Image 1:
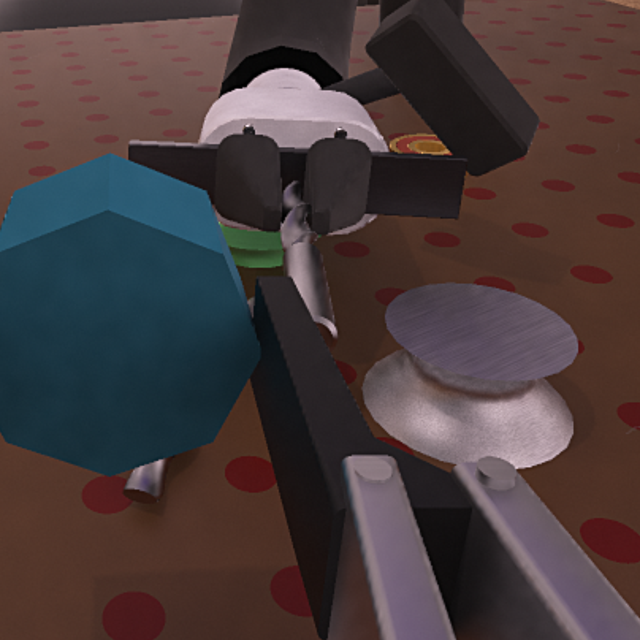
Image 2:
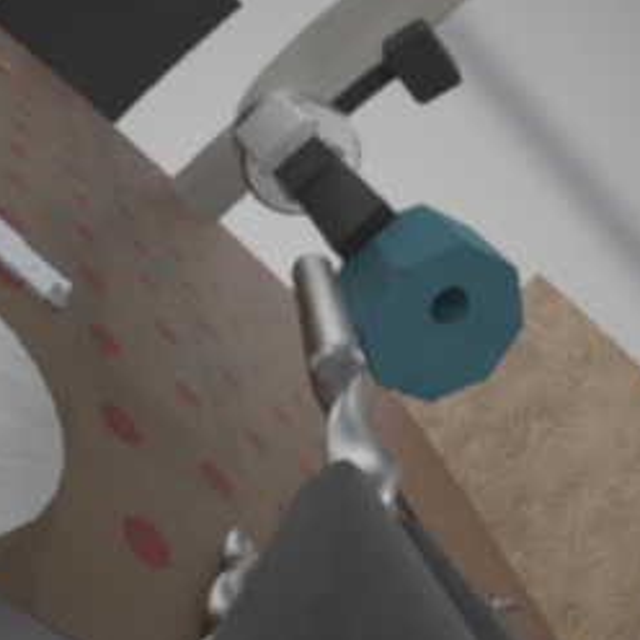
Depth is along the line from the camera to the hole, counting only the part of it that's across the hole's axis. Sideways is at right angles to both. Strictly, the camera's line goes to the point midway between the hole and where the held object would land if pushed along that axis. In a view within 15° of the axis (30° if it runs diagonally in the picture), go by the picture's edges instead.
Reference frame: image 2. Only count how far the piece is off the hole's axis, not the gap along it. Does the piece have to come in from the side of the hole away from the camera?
No
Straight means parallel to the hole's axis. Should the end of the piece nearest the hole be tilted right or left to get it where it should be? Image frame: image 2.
left
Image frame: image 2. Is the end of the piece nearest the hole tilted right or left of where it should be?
right
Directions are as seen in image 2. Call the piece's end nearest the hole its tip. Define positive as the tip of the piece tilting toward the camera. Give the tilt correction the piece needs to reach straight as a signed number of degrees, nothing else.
9
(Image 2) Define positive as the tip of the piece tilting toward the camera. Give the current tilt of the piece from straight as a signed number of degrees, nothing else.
-9
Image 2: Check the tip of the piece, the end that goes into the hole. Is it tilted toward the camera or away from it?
Away from it
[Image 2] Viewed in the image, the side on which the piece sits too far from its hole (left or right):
Left
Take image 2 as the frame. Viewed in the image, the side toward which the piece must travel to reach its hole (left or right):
Right
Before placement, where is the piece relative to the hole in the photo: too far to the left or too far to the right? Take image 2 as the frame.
It's too far to the left.
